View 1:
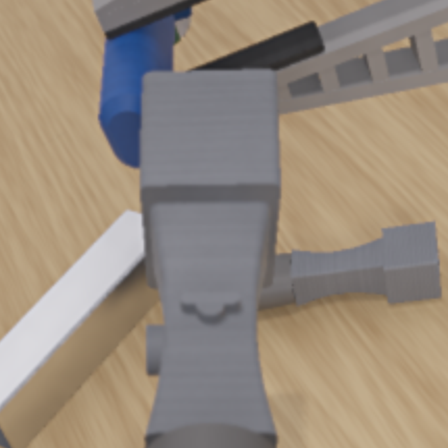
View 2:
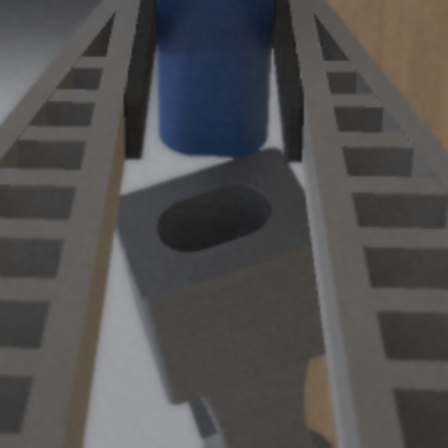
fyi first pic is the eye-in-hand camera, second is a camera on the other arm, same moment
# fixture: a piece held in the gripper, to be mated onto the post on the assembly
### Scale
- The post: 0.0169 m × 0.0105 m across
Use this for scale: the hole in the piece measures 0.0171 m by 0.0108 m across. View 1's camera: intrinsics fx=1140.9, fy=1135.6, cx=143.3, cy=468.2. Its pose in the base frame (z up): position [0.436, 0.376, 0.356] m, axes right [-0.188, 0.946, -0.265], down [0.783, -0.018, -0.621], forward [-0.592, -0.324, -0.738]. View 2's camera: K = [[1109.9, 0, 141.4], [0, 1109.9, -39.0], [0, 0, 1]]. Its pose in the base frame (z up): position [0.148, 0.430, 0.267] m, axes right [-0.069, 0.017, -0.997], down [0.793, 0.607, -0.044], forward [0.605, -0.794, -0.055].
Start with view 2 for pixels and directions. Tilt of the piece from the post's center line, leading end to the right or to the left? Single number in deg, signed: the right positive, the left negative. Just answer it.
-9

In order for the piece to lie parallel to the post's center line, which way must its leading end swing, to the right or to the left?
right

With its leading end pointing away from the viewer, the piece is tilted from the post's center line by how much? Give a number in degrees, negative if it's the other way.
-3

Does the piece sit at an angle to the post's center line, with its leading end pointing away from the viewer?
no

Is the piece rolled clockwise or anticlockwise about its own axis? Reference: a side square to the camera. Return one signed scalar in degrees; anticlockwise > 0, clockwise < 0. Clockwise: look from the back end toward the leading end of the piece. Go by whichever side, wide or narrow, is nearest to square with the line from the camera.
-9

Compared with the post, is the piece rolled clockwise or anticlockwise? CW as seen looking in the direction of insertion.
clockwise

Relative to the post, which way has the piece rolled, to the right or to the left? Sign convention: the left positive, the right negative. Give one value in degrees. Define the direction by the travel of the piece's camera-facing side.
-18

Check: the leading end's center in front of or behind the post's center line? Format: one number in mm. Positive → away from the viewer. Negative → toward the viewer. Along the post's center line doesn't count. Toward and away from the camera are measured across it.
-13.7

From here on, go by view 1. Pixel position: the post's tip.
(134, 140)

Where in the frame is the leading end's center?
(209, 129)

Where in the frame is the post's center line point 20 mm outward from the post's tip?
(129, 220)

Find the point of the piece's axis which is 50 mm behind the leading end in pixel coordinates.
(210, 386)

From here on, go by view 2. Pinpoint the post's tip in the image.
(213, 143)

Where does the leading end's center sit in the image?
(213, 217)

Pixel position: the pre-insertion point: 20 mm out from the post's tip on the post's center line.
(212, 240)

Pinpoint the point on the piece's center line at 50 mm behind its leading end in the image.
(257, 430)

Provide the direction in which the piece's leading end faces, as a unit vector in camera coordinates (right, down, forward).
[-0.18, -0.84, -0.52]

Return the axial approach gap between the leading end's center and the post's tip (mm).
2.4 mm

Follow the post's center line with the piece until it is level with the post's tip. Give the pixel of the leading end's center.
(214, 204)

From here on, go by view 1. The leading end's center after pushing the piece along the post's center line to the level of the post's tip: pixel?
(209, 120)

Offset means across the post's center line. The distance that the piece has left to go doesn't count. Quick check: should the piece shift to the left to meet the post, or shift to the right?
It should shift to the left.

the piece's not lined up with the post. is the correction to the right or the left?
to the left
